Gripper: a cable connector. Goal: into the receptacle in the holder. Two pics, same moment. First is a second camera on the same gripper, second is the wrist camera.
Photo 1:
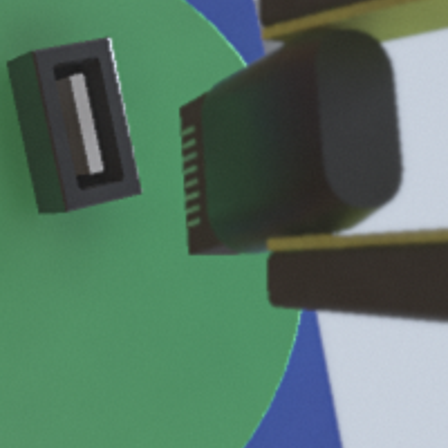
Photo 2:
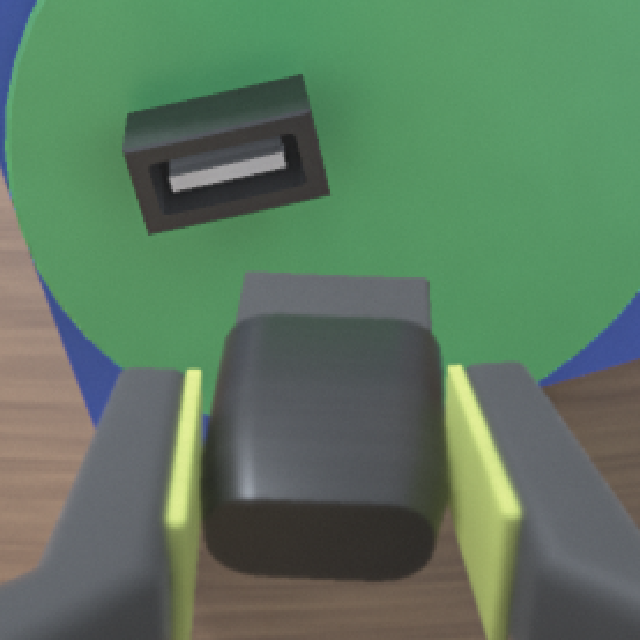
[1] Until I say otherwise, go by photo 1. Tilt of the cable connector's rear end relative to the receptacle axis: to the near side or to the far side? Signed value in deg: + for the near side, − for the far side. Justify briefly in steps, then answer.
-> If it were straight, the cable connector would be seen about 28° from end-on
It's seen about 28° from end-on
Its rear end leans 28 - 28 = 0°
Answer: 0

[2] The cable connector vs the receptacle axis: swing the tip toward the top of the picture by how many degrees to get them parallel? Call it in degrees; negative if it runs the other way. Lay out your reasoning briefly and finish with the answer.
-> Tip at [208, 180]
30 mm back along its center line: [345, 123]
If it were straight, that would be at [357, 167]
The difference has a component of 45.1 px toward the top of the picture
At about 10.55 px/mm, that's 45.1 / 10.55 = 4.3 mm
Its rear end leans asin(4.3 / 30) = 8° that way, so its tip points toward the bottom of the picture
Answer: 8

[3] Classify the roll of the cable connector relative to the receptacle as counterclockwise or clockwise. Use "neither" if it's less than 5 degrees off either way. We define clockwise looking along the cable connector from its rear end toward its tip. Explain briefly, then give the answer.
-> Across its tip, its midline runs from [203, 107] to [213, 255]
Matched to the receptacle, that would run from [188, 108] to [228, 253]
So it's rolled about 13° clockwise
Answer: Clockwise

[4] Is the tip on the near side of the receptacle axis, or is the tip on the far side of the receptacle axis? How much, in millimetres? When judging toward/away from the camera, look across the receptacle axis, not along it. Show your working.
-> Photo 1: tip at [208, 180], receptacle at [88, 123]
Photo 2: tip at [335, 301], receptacle at [227, 175]
Let g be the gap along the axis, d the offset away from photo 1's camera, and s the offset downward in photo 1
s ≈ 9.8 mm
In photo 1 it looks 12.0 mm out along the axis: 0.39 g + 0.92 d - 0.07 s = 12.0
In photo 2 it looks 13.1 mm out along the axis: 0.45 g - 0.89 d - 0.12 s = 13.1
Solving: g = 32.1 mm, d = 0.2 mm
Answer: 0.2 mm to the far side

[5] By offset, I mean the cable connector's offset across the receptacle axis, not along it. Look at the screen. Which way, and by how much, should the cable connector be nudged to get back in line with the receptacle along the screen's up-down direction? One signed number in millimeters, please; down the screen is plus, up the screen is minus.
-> -9.8 mm

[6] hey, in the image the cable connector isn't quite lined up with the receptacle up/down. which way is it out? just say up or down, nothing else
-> down

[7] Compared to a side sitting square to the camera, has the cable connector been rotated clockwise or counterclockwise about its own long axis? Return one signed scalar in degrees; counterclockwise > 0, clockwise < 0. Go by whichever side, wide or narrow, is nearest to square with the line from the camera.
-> -22
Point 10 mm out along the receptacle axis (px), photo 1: [117, 116]
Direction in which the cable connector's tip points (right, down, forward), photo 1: [-0.44, 0.11, 0.89]
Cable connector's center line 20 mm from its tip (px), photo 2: [327, 434]
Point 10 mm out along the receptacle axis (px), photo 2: [229, 213]
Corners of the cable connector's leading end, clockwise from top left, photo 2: [244, 269], [429, 276], [424, 331], [244, 324]
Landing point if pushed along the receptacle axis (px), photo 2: [307, 159]
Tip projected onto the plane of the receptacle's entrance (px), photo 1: [101, 191]
